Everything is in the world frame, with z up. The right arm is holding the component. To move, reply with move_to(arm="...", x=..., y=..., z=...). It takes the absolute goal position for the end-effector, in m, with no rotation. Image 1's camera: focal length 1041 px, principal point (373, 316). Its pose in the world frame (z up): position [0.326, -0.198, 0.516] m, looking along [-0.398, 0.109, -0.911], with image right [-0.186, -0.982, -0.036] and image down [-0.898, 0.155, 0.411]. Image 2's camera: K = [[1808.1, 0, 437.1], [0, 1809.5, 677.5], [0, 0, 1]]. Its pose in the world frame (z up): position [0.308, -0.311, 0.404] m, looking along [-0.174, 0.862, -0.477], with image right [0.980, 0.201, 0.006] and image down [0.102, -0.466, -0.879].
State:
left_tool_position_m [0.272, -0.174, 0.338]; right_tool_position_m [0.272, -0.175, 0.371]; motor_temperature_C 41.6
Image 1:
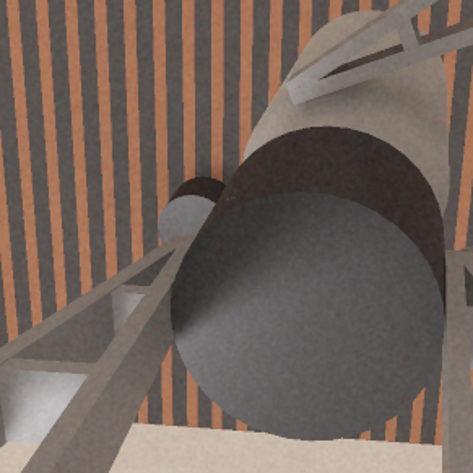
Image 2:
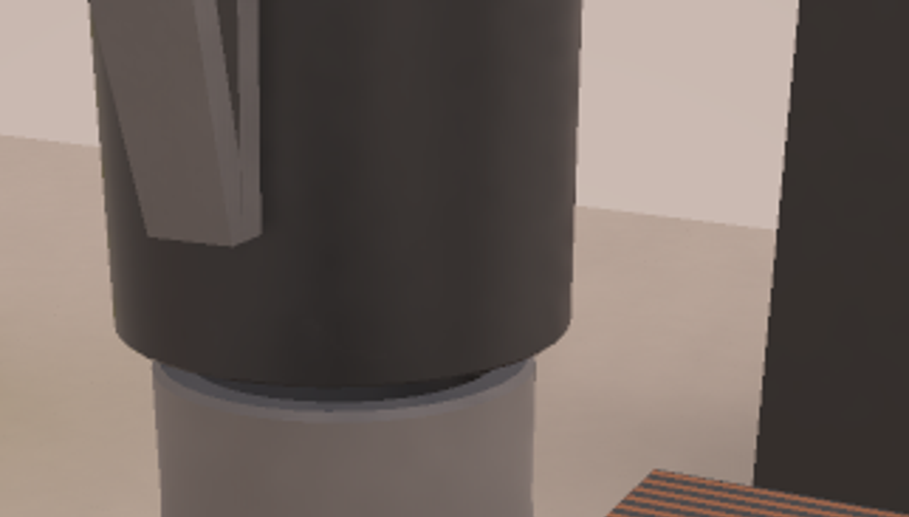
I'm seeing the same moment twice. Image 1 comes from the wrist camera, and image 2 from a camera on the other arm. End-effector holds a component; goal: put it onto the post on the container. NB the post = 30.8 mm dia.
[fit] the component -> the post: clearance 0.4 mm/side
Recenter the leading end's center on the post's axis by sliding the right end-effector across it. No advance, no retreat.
move_to(arm="right", x=0.272, y=-0.175, z=0.371)
